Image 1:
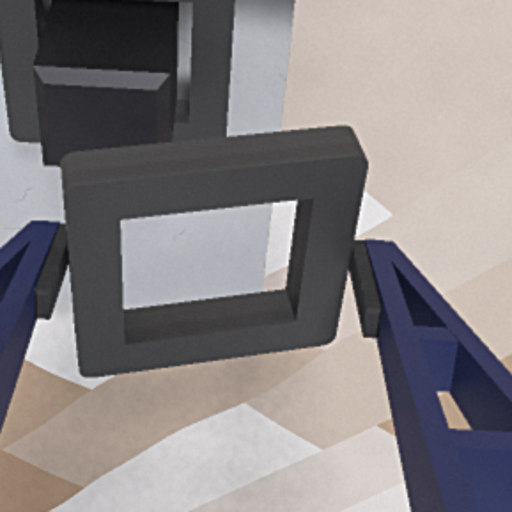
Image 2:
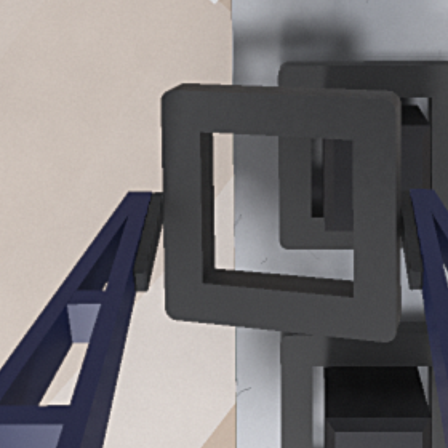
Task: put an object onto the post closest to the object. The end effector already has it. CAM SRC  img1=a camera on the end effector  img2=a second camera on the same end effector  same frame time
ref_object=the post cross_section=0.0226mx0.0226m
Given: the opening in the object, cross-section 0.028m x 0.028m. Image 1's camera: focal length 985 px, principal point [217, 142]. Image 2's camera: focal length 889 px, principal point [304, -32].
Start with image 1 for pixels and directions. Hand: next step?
Tilt the object's tail end 13° left and 2° to the far side, pivoting on its leading end. Move the object 19.1 mm left. Then push it straight on.
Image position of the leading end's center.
[206, 241]
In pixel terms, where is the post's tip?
[102, 129]
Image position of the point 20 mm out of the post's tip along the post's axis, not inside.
[86, 214]
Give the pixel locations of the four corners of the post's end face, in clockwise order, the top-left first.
[43, 83], [156, 90], [156, 172], [51, 166]
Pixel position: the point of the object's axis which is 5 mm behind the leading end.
[212, 264]
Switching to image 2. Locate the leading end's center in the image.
[285, 201]
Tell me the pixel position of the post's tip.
[378, 181]
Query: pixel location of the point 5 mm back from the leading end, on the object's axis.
[278, 209]
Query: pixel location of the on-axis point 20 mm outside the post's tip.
[386, 211]
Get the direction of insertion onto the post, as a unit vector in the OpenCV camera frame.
[0.00, -0.05, 1.00]
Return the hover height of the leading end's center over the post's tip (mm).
21.7
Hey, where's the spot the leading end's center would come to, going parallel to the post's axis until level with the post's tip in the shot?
[288, 169]
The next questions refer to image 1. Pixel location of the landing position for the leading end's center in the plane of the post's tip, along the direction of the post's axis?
[212, 147]
